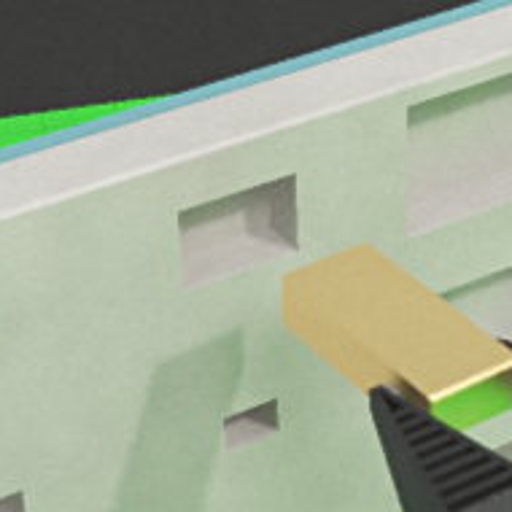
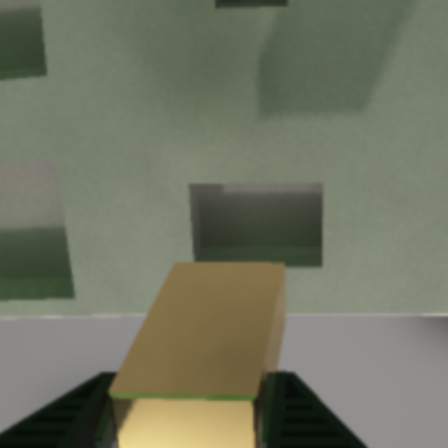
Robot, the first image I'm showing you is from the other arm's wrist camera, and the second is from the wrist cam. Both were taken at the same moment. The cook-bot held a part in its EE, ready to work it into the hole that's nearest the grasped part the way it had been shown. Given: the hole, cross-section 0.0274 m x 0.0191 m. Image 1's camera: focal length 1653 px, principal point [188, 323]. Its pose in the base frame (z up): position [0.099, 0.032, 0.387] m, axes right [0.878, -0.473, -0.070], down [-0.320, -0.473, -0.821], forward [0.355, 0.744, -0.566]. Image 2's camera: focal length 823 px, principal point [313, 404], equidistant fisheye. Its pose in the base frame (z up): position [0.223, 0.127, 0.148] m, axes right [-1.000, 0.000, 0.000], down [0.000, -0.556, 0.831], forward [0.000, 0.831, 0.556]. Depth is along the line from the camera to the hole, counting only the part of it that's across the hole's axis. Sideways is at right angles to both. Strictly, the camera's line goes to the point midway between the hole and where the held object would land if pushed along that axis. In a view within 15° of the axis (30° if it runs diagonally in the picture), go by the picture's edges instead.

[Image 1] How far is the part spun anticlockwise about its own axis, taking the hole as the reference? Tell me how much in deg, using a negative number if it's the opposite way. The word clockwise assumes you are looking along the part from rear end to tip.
0
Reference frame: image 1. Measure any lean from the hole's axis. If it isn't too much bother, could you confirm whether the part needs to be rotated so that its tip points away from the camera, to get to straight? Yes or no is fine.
Yes
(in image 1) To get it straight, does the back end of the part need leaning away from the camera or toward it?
Toward the camera
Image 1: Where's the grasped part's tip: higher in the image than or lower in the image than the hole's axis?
Higher
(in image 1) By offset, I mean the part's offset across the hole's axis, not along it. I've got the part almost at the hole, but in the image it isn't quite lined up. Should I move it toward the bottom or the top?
bottom
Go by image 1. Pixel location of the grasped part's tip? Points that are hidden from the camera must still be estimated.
[322, 280]
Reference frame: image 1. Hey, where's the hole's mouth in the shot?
[239, 232]
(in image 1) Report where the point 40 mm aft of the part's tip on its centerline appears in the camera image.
[453, 387]
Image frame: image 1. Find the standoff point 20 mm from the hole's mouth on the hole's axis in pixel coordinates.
[290, 276]
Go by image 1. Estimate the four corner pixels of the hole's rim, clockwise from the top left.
[177, 212], [295, 172], [298, 251], [184, 292]
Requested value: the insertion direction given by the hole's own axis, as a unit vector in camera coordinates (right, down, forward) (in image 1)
[-0.47, -0.47, 0.74]
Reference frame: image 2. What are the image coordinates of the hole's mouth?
[256, 226]
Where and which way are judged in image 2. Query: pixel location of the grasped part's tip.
[231, 290]
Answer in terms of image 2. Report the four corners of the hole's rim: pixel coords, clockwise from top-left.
[188, 184], [323, 182], [322, 267], [194, 268]
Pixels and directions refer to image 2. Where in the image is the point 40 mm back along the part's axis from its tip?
[191, 408]
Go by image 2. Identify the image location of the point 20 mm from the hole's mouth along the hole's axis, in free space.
[250, 265]
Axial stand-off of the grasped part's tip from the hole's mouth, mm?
27 mm
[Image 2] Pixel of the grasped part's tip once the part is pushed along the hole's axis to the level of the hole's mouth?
[242, 233]
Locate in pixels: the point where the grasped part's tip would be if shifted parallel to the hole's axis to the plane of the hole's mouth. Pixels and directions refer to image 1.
[252, 220]
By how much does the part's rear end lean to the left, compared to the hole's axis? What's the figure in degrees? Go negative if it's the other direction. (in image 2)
+3
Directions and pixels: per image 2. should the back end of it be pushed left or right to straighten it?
right
